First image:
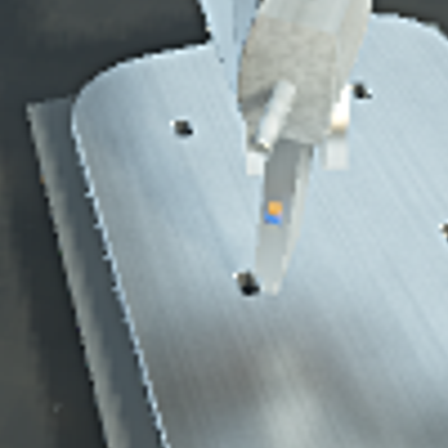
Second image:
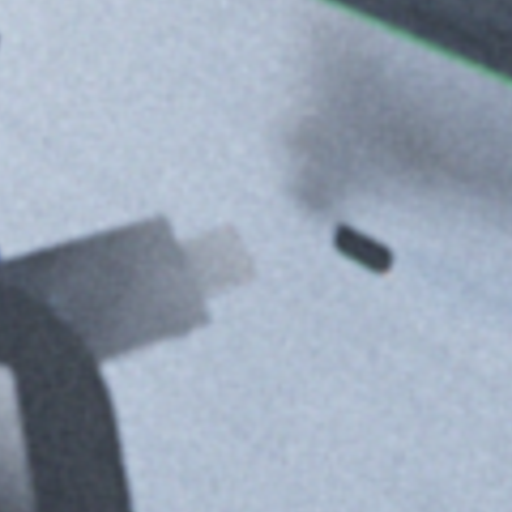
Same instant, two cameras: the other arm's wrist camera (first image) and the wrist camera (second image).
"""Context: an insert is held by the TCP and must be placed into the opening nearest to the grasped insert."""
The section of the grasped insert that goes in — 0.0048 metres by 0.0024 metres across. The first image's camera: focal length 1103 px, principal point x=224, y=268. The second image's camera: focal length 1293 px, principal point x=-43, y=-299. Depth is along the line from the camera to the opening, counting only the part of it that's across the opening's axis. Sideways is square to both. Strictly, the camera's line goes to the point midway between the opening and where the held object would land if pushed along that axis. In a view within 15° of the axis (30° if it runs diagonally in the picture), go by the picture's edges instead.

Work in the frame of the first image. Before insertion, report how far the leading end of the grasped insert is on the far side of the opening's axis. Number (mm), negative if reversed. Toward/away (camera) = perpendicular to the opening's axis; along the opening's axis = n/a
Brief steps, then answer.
The first image: leading end at x=273, y=280, opening at x=247, y=282
The second image: leading end at x=239, y=254, opening at x=362, y=249
Let g be the gap along the axis, d the offset away from the first image's camera, and s the offset to the right in the first image
s ≈ 3.9 mm
In the first image it looks 0.1 mm out along the axis: 0.72 g + 0.7 d - 0.01 s = 0.1
In the second image it looks -6.0 mm across the axis (down is positive): 0.98 d + 0.19 s = -6.0
Solving: g = 6.9 mm, d = -6.9 mm
Answer: -6.9
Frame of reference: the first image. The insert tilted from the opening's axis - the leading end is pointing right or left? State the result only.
Left
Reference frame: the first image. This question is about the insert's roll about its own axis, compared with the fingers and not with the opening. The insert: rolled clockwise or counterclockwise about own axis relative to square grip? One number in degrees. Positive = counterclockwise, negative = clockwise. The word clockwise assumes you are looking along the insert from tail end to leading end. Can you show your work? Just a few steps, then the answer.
Across its leading end, its midline runs from x=265, y=277 to x=281, y=282
Square in the fingers, that would run from x=265, y=280 to x=281, y=280
So it's rolled about 23° clockwise
Answer: -23
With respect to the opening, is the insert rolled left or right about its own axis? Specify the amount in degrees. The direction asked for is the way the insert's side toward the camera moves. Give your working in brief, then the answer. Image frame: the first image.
Across its leading end, its midline runs from x=265, y=277 to x=281, y=282
Matched to the opening, that would run from x=265, y=282 to x=281, y=278
So it's rolled about 35° left
Answer: Left, 35°
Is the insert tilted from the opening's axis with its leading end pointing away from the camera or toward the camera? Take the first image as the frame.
Away
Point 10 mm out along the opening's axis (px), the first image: x=244, y=234
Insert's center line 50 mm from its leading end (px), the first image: x=305, y=41
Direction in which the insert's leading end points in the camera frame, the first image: [-0.03, 0.52, 0.86]
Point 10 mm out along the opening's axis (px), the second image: x=312, y=296
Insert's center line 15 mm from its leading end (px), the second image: x=103, y=297
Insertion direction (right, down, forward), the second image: [0.63, -0.04, 0.77]
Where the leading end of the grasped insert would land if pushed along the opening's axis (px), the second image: x=275, y=225
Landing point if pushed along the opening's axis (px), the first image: x=275, y=313
